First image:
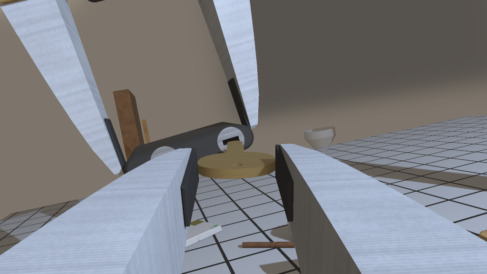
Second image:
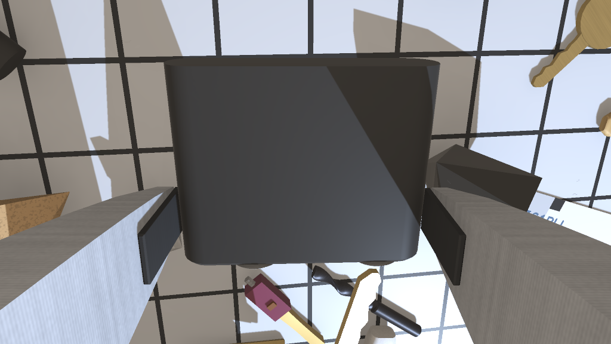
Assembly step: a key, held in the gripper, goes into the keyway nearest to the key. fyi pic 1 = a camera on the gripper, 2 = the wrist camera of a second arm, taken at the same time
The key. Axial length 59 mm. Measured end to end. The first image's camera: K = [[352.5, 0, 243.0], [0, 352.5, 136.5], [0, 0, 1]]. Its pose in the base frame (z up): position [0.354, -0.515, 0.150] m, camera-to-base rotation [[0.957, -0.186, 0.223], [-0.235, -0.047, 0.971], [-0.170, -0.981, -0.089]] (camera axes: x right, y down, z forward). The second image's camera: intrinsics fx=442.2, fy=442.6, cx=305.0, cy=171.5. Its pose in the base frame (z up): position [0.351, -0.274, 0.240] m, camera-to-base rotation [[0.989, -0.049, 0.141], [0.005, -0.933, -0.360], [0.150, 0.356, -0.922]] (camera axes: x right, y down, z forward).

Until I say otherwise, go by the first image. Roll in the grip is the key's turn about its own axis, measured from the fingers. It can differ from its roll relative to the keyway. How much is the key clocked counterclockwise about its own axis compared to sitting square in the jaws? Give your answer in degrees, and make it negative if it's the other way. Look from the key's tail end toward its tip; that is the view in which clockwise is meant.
0

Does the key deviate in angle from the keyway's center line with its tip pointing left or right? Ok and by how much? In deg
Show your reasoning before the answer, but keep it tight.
Tip at (236, 142)
50 mm back along its center line: (236, 167)
If it were straight, that would be at (267, 155)
The difference has a component of 29.7 px left
At about 2.79 px/mm, that's 29.7 / 2.79 = 10.6 mm
Its tail end leans asin(10.6 / 50) = 12° that way, so its tip points right
Answer: 12° right

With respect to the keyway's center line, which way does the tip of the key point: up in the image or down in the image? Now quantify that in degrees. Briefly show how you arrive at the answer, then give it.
Tip at (236, 142)
50 mm back along its center line: (236, 167)
If it were straight, that would be at (267, 155)
The difference has a component of 11.6 px down in the image
At about 2.86 px/mm, that's 11.6 / 2.86 = 4.1 mm
Its tail end leans asin(4.1 / 50) = 5° that way, so its tip points up in the image
Answer: 5° up

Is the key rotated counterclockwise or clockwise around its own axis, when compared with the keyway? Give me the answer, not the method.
clockwise

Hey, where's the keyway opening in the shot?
(231, 140)

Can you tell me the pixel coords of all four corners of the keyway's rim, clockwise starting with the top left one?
(222, 140), (238, 135), (239, 140), (223, 145)

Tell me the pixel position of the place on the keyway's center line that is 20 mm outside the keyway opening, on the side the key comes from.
(240, 144)

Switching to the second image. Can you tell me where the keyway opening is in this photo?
(373, 252)

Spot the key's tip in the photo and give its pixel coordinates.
(374, 270)

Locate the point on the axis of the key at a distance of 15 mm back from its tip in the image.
(359, 310)

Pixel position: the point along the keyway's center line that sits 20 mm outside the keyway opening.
(369, 308)

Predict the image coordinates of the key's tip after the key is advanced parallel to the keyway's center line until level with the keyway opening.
(375, 250)

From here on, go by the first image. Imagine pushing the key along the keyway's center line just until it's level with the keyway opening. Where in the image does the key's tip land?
(232, 141)

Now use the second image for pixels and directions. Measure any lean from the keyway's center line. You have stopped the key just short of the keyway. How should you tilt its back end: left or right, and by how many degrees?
Right, 13°

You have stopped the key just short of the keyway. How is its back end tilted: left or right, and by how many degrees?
Left, 13°
